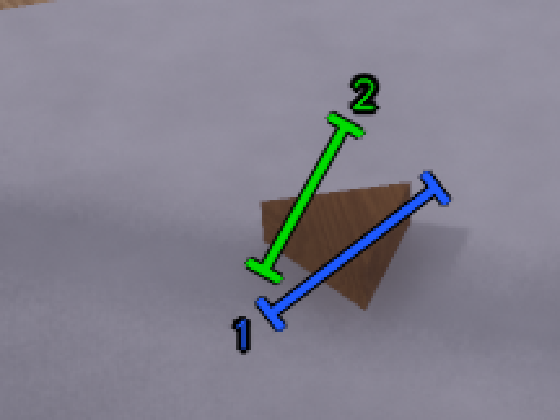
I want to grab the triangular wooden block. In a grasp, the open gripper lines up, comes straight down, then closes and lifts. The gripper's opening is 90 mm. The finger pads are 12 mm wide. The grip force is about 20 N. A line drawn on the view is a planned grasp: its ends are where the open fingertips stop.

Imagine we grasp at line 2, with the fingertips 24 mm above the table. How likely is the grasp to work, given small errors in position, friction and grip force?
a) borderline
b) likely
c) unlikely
c
